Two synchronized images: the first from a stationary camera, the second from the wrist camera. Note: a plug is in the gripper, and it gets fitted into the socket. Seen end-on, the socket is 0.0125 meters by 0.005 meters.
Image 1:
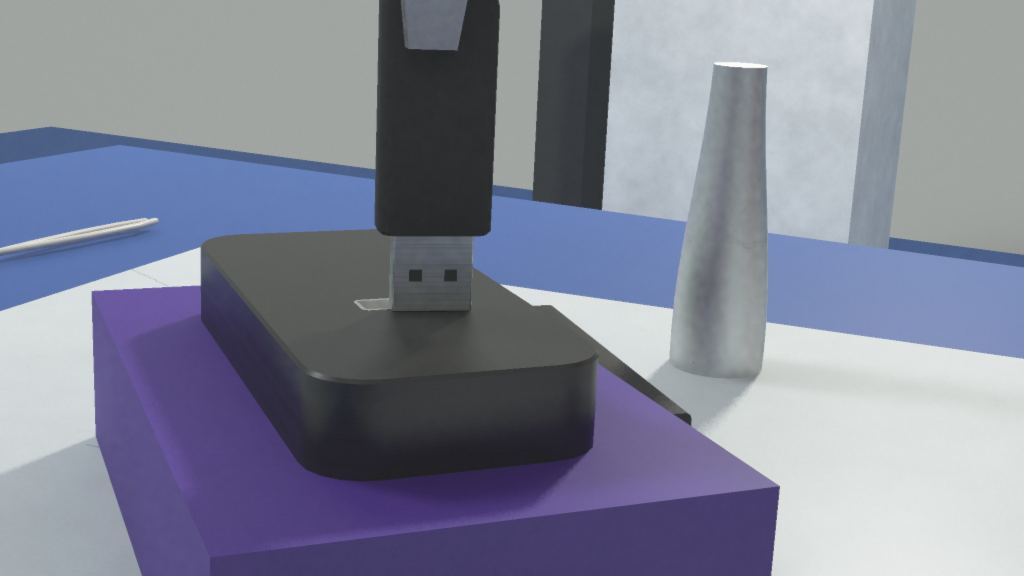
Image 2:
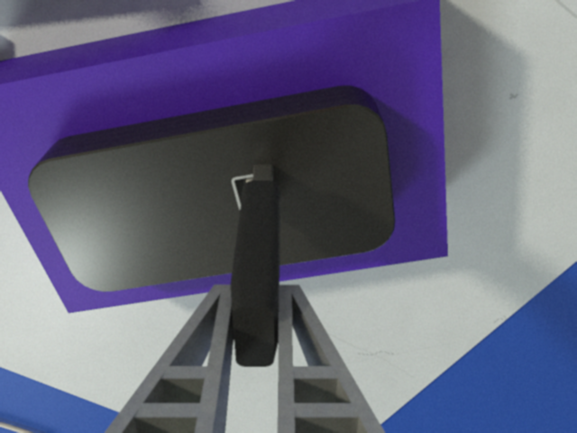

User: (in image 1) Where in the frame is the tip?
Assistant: [429, 308]

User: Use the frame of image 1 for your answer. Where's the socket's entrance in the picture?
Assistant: [400, 303]

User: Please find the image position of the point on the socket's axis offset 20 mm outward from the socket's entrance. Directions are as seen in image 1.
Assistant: [404, 174]

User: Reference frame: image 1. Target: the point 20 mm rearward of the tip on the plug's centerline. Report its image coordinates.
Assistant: [433, 178]

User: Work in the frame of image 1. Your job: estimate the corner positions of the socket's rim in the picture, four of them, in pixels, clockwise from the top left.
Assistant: [356, 301], [433, 296], [444, 304], [366, 309]

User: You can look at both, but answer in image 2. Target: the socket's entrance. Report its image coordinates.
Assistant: [249, 199]

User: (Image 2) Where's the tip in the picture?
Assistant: [263, 186]

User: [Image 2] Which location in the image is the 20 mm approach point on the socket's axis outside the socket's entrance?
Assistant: [244, 246]

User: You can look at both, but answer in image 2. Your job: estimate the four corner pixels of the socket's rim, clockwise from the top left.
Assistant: [233, 179], [253, 176], [264, 218], [245, 221]

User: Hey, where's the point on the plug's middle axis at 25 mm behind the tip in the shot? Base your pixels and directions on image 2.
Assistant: [259, 245]

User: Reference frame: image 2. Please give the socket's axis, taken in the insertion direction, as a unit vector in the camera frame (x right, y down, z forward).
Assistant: [0.00, -0.54, 0.84]

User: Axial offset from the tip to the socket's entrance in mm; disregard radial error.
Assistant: 0.2 mm

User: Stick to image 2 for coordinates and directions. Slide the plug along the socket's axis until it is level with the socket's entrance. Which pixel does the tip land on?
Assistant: [263, 185]

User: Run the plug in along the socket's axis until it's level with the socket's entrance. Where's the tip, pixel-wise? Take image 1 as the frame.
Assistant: [429, 309]

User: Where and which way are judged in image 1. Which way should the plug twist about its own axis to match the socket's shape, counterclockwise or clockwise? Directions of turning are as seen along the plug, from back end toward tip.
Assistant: counterclockwise

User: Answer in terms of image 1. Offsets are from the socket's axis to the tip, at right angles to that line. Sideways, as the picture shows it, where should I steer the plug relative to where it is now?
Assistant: Further left

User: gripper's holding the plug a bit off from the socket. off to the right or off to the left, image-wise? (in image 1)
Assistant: to the right

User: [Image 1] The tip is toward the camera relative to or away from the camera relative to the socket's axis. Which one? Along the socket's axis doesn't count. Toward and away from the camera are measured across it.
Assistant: toward
